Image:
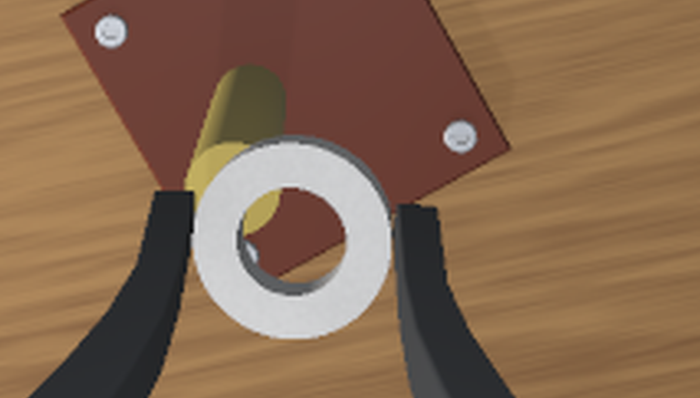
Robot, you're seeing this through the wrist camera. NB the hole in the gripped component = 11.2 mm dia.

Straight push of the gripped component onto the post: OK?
No. Tilt the gripped component's tail end 6 degrees right, pivoting on its leading end. Shift the gripped component 7 mm left and 3 mm up in the image. Then push it straight on.
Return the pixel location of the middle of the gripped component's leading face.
[296, 230]
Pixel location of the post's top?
[232, 189]
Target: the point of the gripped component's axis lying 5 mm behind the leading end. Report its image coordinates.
[291, 241]
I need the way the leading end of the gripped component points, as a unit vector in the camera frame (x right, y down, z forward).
[0.10, -0.12, 0.99]
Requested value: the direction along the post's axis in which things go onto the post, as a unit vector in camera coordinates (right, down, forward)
[0.00, -0.13, 0.99]
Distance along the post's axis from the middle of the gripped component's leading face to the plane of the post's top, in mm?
Hard to tell from nearly end-on: about 2 to 21 mm. A side view would settle it.
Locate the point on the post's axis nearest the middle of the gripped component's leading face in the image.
[230, 199]
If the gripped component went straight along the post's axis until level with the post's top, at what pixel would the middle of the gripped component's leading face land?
[296, 219]
